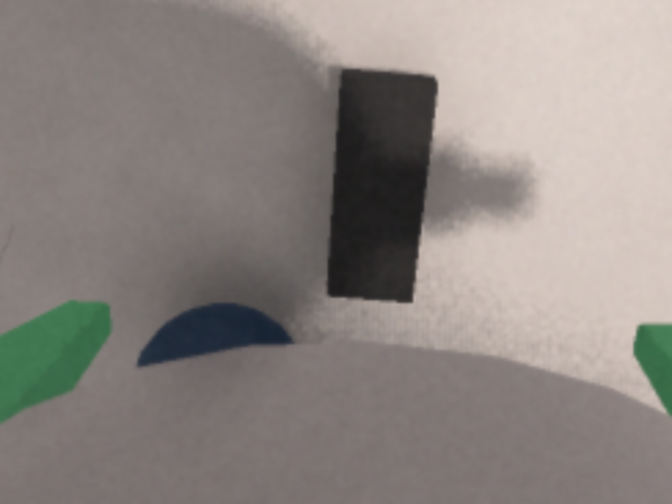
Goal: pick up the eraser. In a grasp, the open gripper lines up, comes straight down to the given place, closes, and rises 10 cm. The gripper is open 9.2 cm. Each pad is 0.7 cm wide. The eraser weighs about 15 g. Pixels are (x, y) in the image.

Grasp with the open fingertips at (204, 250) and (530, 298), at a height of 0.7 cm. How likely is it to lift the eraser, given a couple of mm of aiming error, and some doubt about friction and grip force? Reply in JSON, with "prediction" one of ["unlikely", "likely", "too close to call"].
{"prediction": "likely"}
